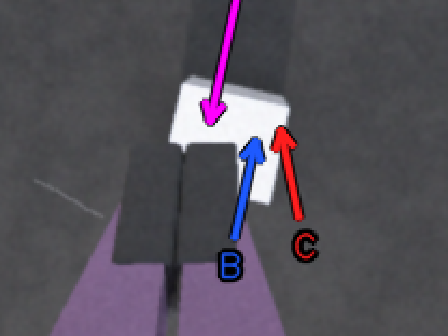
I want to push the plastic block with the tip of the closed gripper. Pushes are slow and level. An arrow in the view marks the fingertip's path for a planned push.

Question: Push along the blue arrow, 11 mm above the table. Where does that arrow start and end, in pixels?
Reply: From [234, 237] to [255, 141]

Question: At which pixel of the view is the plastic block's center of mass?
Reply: [227, 134]

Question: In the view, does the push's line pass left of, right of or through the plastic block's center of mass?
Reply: Right of it

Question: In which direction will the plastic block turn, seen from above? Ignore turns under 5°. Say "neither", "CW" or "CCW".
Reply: CCW
